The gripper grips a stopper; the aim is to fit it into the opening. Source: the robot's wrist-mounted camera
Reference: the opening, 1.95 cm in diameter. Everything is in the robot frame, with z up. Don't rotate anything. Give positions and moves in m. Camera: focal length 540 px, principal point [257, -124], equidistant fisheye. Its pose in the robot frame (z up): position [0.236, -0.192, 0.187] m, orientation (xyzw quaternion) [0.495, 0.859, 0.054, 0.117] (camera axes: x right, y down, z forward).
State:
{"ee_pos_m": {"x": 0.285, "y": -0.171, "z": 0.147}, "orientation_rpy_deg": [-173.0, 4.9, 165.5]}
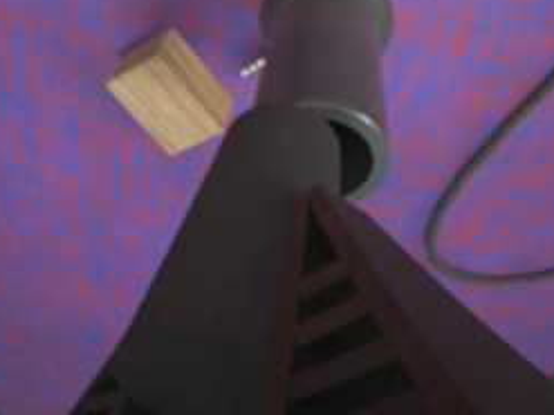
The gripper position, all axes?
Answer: {"x": 0.285, "y": -0.171, "z": 0.147}
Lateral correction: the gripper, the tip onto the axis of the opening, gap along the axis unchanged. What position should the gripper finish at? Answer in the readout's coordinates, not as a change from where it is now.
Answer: {"x": 0.288, "y": -0.163, "z": 0.147}
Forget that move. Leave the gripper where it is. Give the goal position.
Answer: {"x": 0.285, "y": -0.171, "z": 0.147}
